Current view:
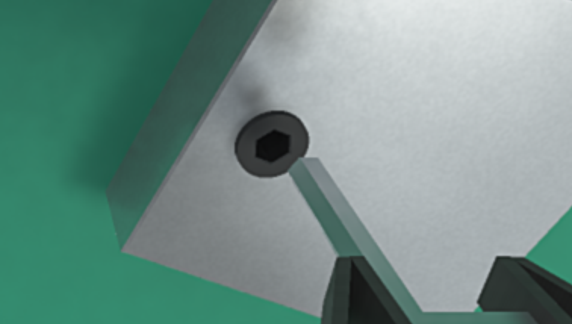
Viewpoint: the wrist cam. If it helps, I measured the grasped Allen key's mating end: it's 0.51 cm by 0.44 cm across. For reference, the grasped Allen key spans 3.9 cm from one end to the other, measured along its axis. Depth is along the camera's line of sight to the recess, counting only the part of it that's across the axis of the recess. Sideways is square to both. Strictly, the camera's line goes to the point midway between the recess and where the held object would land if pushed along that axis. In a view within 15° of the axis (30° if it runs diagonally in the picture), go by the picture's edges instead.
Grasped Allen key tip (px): [304, 169]
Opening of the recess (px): [273, 147]
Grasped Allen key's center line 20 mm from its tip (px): [355, 249]
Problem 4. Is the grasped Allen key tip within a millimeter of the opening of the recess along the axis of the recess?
No
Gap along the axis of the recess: 11 mm
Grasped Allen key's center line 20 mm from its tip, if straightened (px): [355, 249]
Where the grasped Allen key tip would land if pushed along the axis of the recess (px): [282, 135]
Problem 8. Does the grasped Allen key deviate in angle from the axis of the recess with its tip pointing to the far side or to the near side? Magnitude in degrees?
0°
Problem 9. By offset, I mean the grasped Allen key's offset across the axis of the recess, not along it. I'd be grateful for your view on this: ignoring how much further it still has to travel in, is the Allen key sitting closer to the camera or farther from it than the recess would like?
closer
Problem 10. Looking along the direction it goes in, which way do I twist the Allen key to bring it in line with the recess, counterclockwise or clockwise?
Twist it 21° clockwise.
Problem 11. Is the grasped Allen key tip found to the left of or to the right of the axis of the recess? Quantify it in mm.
Right, 2 mm
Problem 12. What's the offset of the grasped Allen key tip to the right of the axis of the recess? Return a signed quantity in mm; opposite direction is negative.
2
